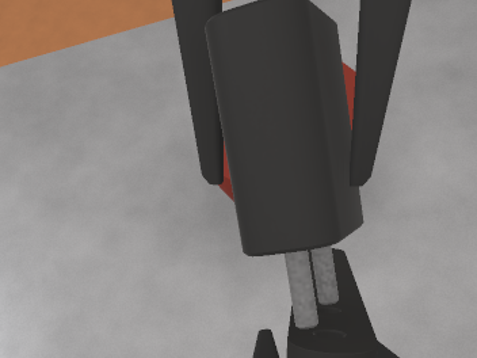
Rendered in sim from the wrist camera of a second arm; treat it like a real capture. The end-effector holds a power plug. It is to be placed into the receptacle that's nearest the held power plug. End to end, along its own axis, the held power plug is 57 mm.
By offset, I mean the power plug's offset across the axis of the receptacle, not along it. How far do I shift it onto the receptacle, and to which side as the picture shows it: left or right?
1.9 mm to the right
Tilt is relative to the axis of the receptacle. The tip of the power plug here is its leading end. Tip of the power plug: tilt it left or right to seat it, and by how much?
Left by 11°
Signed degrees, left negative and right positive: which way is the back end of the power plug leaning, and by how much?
-11°
